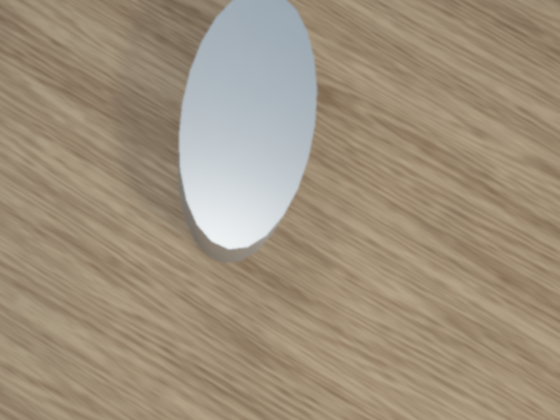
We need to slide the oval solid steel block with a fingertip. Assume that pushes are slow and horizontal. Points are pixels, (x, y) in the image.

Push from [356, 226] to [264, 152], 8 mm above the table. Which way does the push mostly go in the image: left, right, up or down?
left

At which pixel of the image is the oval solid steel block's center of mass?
[245, 125]

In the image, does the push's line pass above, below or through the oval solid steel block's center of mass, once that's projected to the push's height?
Through it

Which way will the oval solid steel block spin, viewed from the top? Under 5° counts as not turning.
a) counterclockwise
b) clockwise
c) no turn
c
